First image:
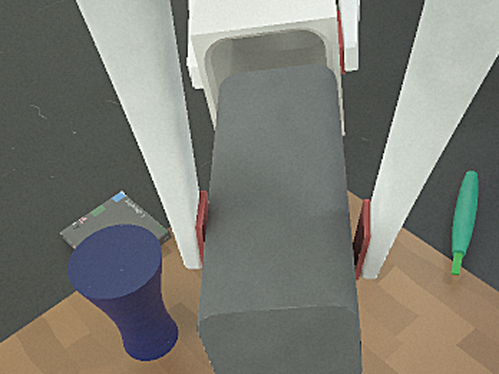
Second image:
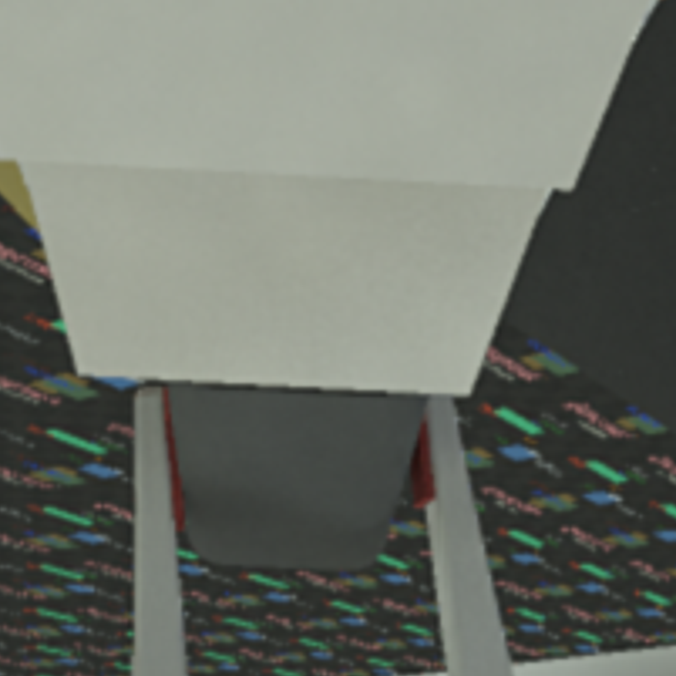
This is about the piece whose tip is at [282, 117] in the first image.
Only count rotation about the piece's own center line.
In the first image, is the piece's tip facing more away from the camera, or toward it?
Away

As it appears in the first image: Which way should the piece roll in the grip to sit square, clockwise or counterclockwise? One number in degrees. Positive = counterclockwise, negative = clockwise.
-9

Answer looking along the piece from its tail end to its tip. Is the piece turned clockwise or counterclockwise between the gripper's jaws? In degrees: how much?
Counterclockwise, 9°

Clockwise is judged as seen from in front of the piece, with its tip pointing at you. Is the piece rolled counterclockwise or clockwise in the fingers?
Clockwise
